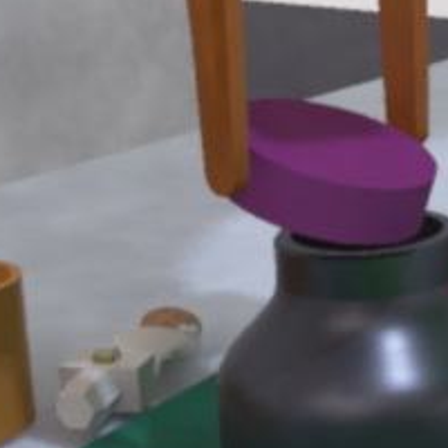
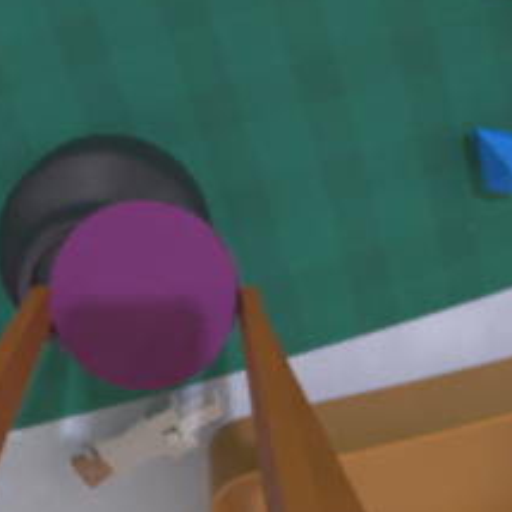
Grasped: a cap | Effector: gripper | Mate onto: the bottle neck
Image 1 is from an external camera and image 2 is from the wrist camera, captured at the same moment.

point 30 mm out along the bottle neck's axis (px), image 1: (359, 109)
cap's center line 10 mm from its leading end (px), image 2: (143, 295)
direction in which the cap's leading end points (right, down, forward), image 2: [0.16, -0.05, 0.99]
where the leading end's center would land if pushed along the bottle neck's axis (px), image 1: (322, 252)
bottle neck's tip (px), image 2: (89, 292)
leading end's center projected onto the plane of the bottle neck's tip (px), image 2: (152, 274)

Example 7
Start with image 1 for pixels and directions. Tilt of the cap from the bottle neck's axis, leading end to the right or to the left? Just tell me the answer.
left

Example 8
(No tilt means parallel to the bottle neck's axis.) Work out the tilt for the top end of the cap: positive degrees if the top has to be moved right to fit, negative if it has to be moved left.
-18°
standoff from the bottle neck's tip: 13 mm
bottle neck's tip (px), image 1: (367, 230)

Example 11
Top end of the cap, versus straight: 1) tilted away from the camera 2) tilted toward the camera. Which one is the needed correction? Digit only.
1

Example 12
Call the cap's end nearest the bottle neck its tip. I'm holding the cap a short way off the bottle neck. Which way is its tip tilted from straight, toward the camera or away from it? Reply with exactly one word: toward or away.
away
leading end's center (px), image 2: (150, 292)
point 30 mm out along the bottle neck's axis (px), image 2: (75, 336)
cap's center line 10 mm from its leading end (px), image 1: (329, 158)

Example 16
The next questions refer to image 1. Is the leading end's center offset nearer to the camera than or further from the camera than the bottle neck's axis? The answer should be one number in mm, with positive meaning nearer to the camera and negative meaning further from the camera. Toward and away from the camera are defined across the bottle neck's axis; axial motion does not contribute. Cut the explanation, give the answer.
17

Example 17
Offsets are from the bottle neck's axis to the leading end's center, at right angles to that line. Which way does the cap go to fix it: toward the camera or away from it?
Away from the camera, 17 mm.
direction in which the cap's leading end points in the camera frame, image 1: [-0.30, 0.91, 0.29]
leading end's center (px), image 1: (318, 197)

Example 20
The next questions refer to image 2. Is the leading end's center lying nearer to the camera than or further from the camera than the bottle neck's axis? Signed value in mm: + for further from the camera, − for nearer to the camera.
-10
